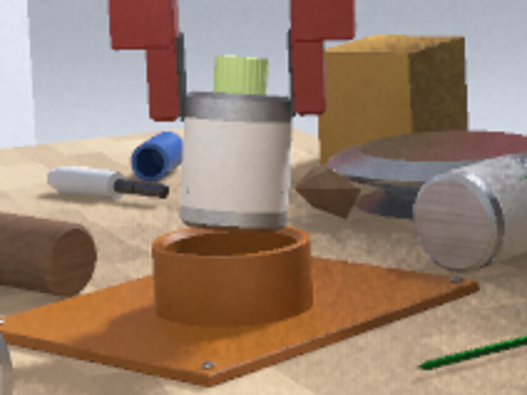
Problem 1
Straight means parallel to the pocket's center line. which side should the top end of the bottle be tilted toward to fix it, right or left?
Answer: left

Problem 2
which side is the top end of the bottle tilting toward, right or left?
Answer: right

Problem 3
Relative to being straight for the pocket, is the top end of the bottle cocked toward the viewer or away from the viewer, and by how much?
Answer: Away from the viewer, 6°

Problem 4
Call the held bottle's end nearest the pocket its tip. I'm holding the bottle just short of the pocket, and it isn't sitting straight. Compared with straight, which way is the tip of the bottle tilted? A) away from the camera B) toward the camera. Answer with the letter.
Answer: B

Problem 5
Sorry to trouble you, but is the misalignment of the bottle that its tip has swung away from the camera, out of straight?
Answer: No
